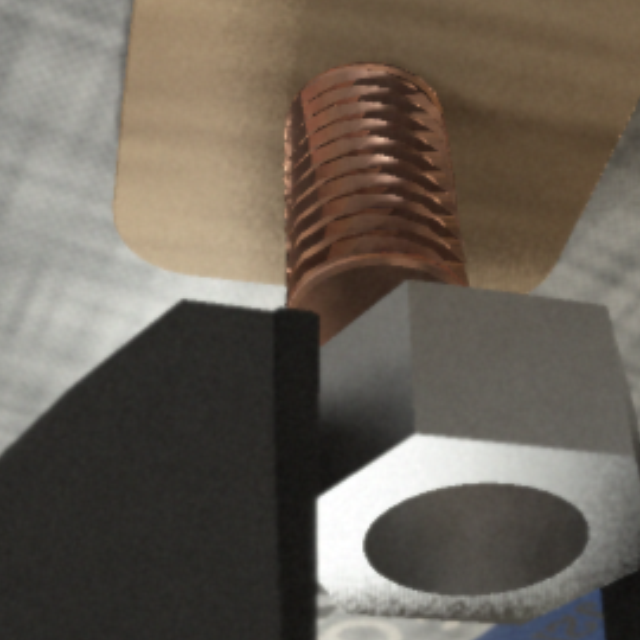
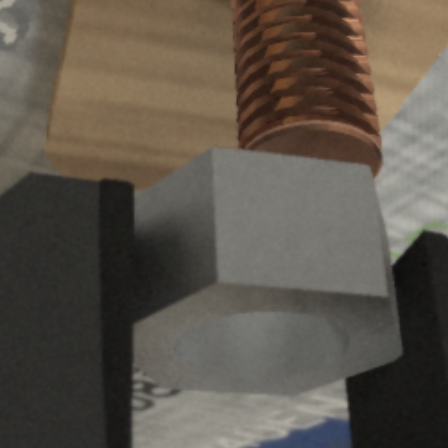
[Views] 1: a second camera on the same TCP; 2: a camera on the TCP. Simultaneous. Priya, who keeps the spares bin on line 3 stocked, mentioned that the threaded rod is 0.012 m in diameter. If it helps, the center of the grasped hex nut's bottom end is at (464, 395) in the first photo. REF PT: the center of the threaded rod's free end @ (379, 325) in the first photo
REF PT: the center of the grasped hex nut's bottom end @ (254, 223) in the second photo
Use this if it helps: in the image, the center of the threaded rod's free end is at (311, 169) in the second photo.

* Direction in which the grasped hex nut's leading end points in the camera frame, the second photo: [0.00, -0.93, 0.37]
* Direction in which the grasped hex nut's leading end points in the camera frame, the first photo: [0.00, -0.87, 0.49]
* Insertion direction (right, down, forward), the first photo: [-0.03, -0.86, 0.51]

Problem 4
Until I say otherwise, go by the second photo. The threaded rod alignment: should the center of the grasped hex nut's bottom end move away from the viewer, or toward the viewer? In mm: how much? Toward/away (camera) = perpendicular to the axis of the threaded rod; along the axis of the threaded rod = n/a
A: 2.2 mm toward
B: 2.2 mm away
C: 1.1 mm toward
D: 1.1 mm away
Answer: D
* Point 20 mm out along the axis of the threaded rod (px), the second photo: (326, 411)
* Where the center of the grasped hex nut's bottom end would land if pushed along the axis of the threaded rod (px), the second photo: (252, 165)
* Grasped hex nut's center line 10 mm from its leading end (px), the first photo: (476, 541)

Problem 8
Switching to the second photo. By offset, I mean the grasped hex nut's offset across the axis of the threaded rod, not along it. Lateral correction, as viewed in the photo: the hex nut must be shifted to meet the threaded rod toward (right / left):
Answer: Right

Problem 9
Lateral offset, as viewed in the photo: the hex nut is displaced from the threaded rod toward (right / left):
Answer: Left
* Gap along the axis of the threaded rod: 5.3 mm
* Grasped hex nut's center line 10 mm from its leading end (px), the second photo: (261, 345)
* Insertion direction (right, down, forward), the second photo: [0.03, -0.94, 0.35]
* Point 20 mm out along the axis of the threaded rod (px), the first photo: (398, 615)
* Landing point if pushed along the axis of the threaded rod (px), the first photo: (456, 327)

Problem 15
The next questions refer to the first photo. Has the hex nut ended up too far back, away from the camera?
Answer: Yes
